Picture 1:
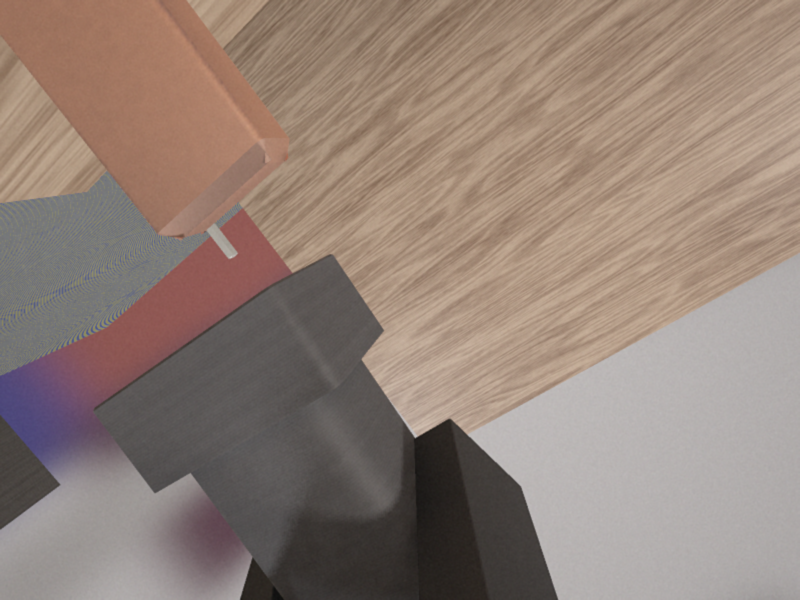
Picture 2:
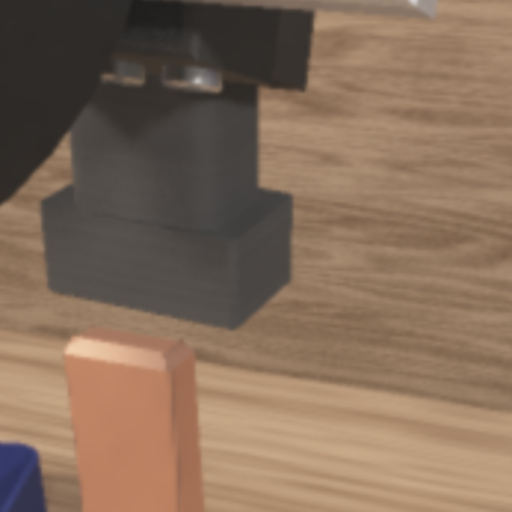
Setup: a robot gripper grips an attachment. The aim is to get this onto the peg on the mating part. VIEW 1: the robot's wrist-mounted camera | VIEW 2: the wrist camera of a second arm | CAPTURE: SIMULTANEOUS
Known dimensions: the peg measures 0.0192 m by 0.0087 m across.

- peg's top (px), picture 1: (234, 199)
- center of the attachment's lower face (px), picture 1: (218, 326)
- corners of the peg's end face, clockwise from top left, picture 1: (177, 241), (269, 159), (290, 157), (204, 233)
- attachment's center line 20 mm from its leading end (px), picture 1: (307, 452)
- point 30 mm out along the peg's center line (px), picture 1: (377, 386)
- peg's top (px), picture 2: (127, 339)
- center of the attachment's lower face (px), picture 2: (171, 285)
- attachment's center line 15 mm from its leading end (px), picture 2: (167, 181)
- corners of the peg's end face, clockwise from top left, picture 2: (70, 338), (91, 323), (184, 339), (165, 355)
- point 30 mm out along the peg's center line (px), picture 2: (108, 138)
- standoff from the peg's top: 11.6 mm
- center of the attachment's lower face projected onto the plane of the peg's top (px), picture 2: (176, 360)
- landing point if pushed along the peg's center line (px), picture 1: (160, 253)
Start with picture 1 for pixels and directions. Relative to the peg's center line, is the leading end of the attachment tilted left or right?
right
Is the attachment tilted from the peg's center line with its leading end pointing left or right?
right
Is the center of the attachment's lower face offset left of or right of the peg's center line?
left
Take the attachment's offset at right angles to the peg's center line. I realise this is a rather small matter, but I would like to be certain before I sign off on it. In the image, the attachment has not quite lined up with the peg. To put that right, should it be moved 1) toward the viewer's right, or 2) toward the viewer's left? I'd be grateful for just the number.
1
